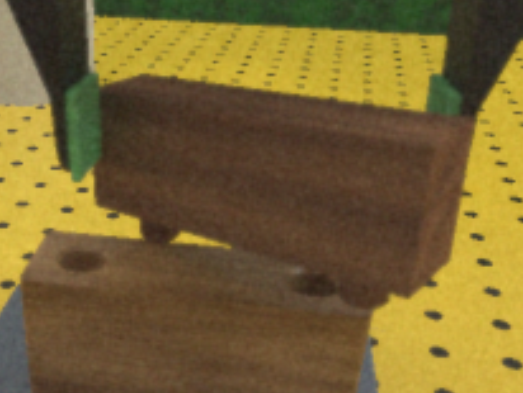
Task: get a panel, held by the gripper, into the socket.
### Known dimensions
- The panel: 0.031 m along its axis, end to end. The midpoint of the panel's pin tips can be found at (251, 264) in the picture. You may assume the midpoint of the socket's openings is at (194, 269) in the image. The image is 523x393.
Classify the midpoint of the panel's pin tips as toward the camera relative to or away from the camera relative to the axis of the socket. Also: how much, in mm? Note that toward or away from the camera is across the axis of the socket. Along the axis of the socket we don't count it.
Toward, 0.4 mm

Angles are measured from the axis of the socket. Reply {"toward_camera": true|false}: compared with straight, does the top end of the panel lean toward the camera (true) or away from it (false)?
{"toward_camera": false}

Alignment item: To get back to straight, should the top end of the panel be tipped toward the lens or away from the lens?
The top end should be tipped 4° toward the lens.

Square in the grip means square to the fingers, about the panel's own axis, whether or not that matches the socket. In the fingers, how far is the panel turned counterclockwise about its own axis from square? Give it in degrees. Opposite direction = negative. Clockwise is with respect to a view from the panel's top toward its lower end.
-30

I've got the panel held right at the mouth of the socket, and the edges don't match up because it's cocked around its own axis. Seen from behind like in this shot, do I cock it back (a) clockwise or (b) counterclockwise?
b

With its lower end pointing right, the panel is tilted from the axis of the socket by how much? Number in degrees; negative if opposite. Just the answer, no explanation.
+3

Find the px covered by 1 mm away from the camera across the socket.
2.7

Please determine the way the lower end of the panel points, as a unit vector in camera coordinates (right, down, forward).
[0.04, 0.90, 0.44]

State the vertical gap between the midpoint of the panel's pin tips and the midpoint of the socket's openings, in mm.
2.2 mm

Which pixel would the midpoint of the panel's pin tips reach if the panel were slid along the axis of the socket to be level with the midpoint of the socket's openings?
(250, 274)
